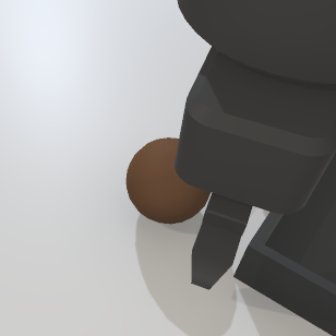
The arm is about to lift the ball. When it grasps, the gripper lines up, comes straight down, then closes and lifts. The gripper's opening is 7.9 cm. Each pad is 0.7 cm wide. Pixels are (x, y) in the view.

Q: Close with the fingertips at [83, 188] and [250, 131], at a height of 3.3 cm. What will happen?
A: It slips out of the fingers as they lift.
